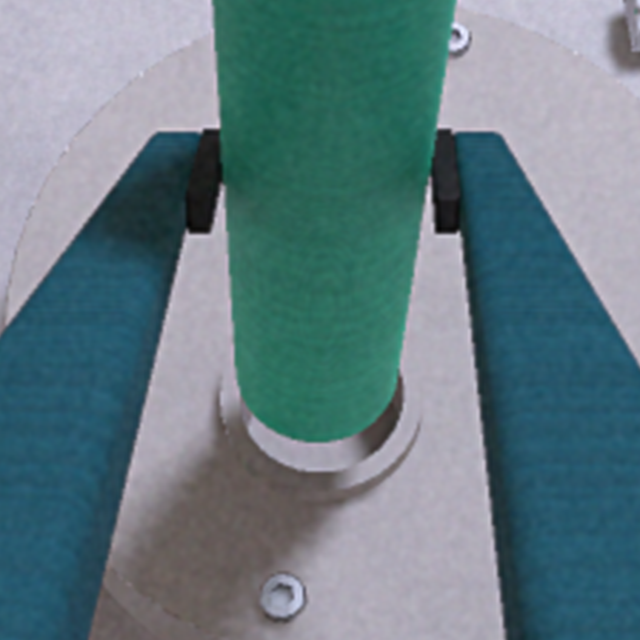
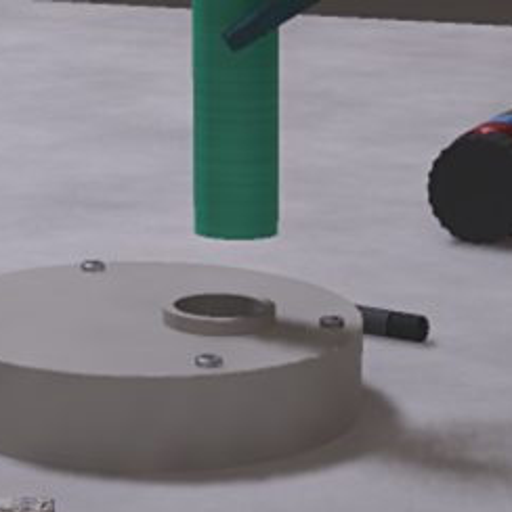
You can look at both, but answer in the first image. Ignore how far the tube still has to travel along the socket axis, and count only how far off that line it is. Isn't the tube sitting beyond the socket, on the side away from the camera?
No

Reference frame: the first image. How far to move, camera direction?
4 mm away from the camera.

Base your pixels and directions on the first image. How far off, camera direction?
4 mm too close to the camera.

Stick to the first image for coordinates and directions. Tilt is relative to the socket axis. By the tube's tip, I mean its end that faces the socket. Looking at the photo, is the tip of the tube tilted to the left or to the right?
To the left.

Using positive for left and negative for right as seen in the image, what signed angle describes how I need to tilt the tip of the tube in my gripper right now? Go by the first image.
-3°

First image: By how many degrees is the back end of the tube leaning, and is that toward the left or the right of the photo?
3°, toward the right.
